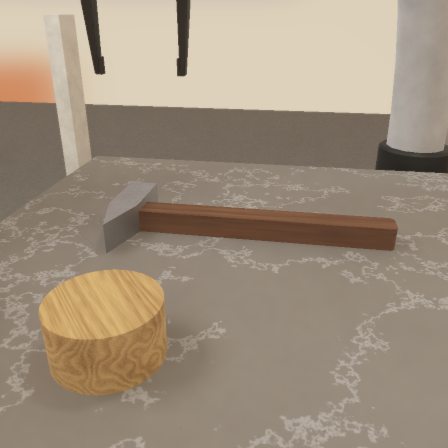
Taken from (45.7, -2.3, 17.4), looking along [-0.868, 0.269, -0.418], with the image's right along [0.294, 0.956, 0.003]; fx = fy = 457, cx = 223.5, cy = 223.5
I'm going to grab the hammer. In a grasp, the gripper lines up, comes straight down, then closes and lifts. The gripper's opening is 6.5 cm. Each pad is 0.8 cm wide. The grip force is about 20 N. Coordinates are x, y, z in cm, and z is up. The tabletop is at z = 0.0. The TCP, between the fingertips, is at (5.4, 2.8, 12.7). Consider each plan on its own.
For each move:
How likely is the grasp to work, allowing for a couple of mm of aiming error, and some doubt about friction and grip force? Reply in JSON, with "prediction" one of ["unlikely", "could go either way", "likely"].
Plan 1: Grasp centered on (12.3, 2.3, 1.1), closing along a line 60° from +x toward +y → {"prediction": "unlikely"}
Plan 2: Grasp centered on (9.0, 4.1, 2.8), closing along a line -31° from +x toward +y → {"prediction": "unlikely"}
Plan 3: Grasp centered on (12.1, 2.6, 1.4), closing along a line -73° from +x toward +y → {"prediction": "unlikely"}
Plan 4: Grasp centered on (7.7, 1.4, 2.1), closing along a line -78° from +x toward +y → {"prediction": "could go either way"}
